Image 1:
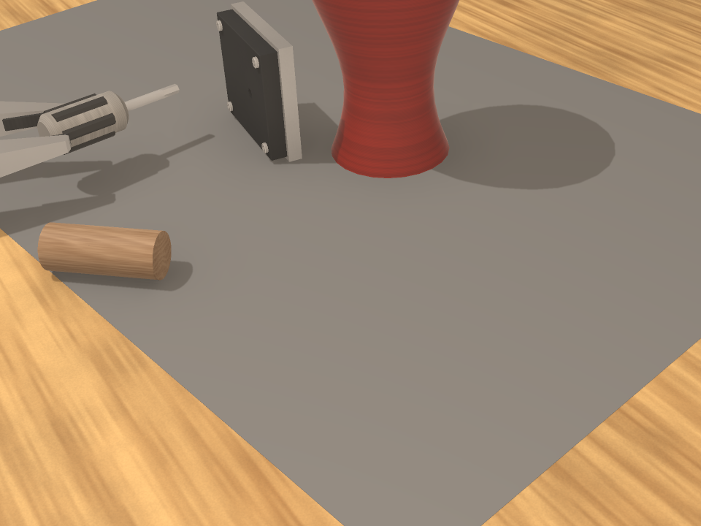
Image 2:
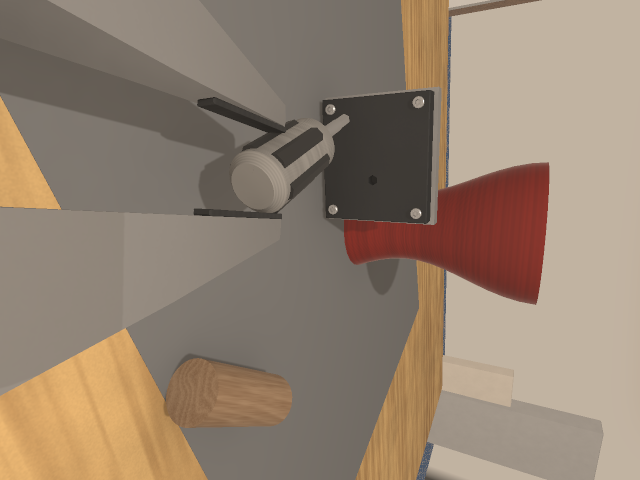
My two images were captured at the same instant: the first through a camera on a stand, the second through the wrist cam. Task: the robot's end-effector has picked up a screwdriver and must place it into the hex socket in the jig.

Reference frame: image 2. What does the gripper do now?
Tilt the screwdriver's tail end 17° toward the top of the picture, pivoting on its tip. Shift the screwdriver 31.4 mm toward the bottom of the picture. Then guide it straight in.
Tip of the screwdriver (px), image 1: x=177, y=88
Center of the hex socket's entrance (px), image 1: x=250, y=93
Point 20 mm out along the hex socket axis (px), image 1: x=214, y=101
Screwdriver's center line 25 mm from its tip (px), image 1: x=138, y=102
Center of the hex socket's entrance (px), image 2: x=372, y=180
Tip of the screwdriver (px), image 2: x=344, y=119
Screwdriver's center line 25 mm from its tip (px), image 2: x=323, y=135
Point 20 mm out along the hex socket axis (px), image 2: x=359, y=183
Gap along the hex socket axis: 31.5 mm
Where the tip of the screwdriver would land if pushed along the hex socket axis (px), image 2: x=368, y=121
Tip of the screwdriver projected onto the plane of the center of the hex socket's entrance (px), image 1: x=231, y=75
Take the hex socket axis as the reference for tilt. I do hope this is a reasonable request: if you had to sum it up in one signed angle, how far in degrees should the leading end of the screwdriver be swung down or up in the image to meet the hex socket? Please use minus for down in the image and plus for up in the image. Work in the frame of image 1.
-6°
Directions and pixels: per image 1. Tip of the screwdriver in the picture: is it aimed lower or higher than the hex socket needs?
higher
